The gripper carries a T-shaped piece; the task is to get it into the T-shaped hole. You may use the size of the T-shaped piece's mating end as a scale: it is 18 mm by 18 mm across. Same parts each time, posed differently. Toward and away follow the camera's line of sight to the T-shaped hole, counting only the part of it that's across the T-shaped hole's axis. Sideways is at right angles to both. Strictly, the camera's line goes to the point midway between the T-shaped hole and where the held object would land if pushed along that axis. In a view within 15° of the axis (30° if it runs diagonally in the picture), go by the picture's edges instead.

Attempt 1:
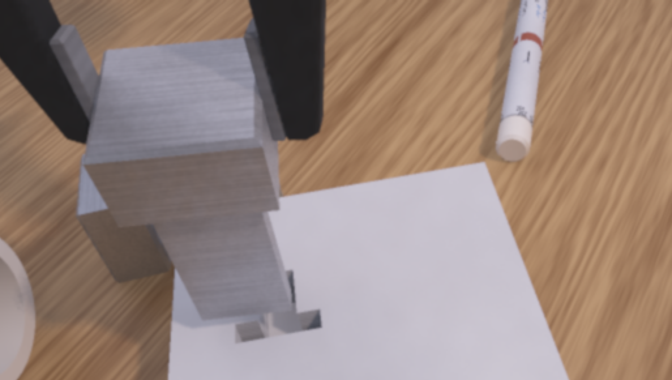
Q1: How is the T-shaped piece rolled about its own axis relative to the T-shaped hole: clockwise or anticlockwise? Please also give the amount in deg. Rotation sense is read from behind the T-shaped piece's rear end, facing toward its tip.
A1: clockwise, 3°
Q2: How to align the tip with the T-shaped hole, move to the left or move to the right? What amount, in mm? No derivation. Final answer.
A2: right, 4.0 mm
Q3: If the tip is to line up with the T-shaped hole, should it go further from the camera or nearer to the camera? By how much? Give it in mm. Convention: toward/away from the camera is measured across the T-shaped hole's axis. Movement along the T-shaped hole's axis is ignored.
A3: nearer, 2.6 mm

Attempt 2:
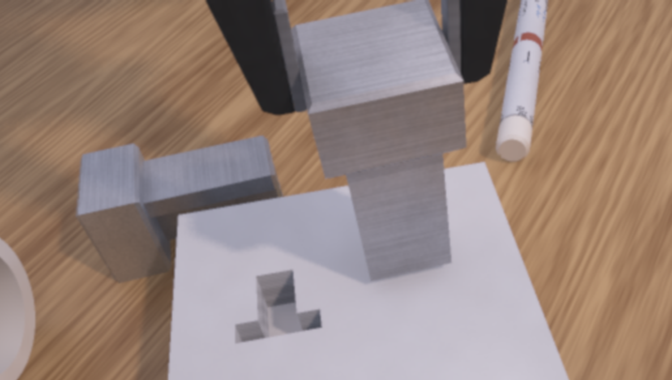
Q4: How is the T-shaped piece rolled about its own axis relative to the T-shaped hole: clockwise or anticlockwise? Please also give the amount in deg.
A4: anticlockwise, 2°
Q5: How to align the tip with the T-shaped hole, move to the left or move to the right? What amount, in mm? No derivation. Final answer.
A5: left, 30.0 mm
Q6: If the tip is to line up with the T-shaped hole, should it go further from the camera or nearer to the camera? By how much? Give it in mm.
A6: nearer, 7.1 mm

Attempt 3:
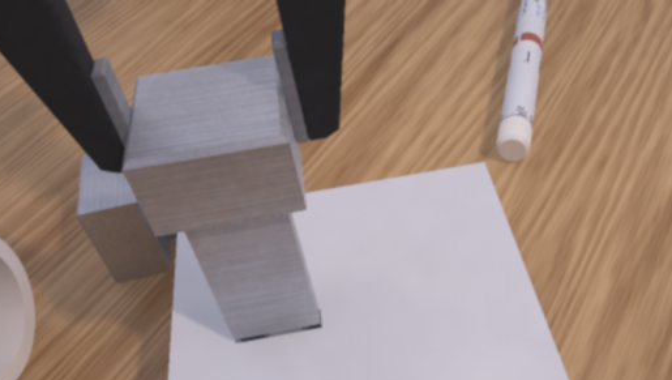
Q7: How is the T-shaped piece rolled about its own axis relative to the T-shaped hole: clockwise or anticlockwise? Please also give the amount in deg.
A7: 0°
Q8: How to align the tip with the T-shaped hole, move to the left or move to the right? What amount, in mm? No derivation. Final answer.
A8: 0.0 mm
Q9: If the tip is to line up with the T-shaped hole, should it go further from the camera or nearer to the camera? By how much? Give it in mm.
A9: 0.0 mm

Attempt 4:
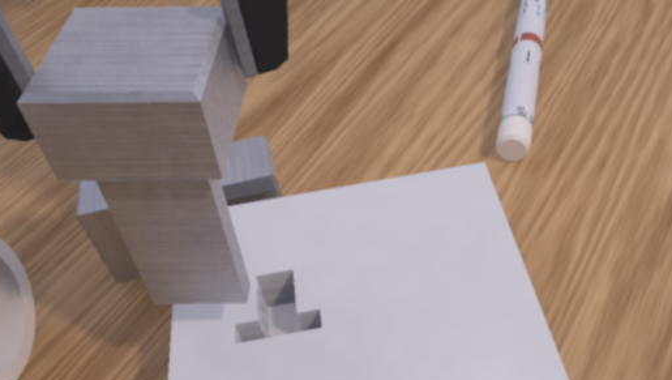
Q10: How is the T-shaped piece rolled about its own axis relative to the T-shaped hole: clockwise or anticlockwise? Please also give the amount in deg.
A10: clockwise, 10°
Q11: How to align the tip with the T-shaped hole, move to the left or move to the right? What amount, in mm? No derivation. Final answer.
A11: right, 10.3 mm

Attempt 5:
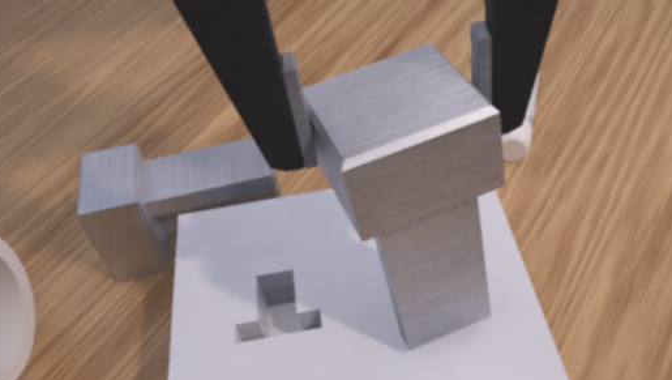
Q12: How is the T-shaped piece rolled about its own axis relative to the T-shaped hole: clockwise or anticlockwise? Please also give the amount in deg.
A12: anticlockwise, 12°
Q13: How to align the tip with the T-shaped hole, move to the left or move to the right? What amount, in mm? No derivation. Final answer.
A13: left, 32.2 mm
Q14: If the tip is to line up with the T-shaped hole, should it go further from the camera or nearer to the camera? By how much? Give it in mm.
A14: further, 11.6 mm
